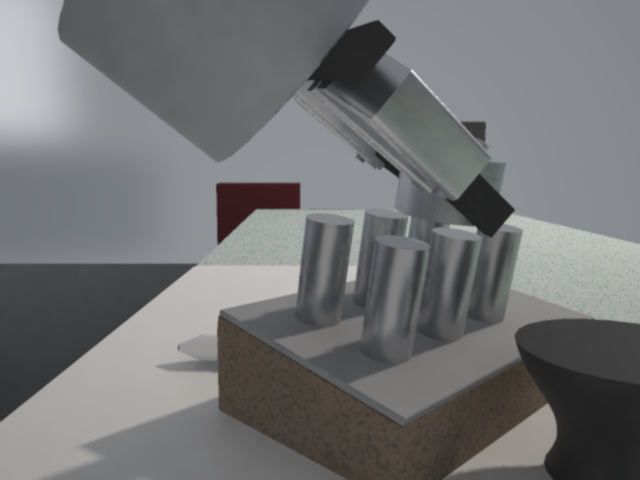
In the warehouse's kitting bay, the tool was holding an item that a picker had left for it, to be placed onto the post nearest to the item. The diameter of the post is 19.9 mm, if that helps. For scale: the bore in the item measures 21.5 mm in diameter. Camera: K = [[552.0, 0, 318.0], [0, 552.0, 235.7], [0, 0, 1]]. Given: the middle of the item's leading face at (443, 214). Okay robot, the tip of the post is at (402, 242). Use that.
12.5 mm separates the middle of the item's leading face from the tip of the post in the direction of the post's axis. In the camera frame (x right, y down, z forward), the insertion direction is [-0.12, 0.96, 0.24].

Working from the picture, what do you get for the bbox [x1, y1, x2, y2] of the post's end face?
[375, 235, 430, 250]

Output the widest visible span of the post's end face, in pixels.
55 px

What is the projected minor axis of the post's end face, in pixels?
13 px

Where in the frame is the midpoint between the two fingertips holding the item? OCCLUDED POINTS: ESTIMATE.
(468, 208)

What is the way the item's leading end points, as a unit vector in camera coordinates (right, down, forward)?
[-0.12, 0.96, 0.24]

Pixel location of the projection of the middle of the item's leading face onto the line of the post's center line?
(408, 208)

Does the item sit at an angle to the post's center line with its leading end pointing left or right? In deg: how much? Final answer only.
0 deg
